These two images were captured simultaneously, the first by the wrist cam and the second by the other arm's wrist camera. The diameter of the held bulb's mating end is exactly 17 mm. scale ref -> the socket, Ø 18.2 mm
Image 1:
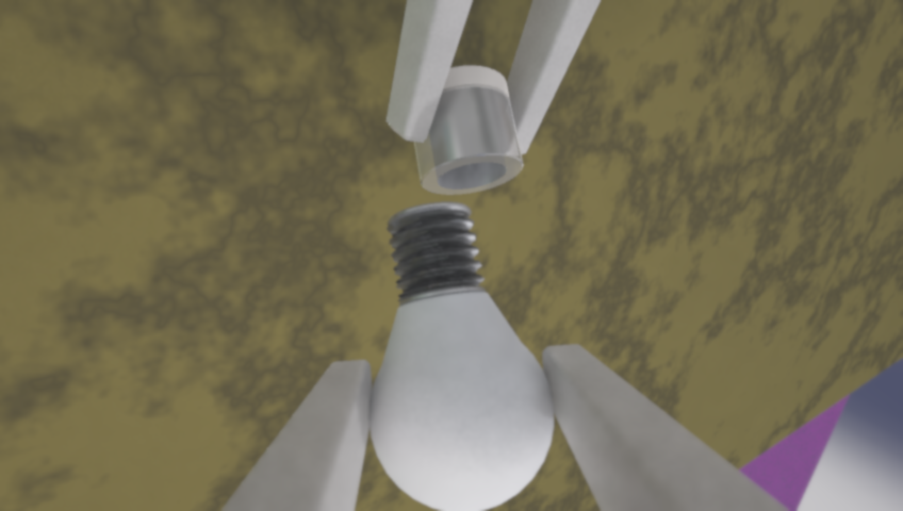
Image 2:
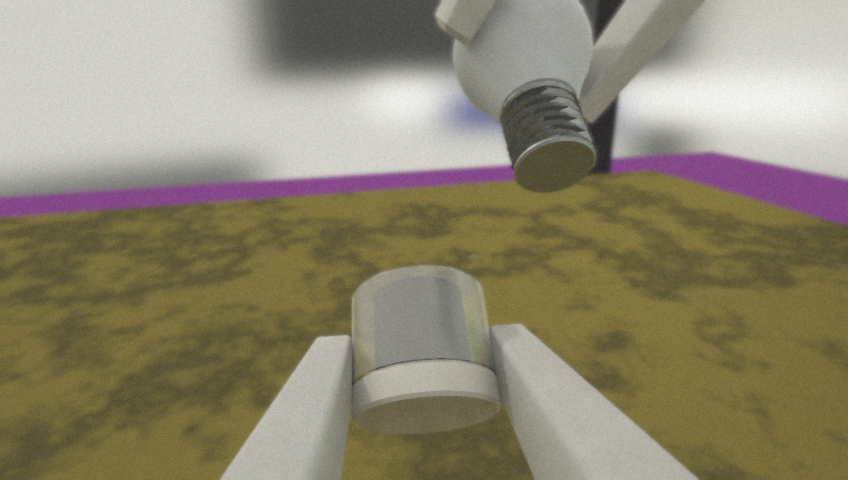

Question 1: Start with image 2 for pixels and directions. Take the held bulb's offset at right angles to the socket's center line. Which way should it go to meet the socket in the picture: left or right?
Left
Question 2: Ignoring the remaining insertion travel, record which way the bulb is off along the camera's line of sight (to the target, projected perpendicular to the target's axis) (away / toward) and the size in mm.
Toward, 11.3 mm
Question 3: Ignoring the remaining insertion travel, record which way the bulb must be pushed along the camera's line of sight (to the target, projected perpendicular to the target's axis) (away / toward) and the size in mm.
Away, 11.3 mm
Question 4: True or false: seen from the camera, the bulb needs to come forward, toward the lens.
False
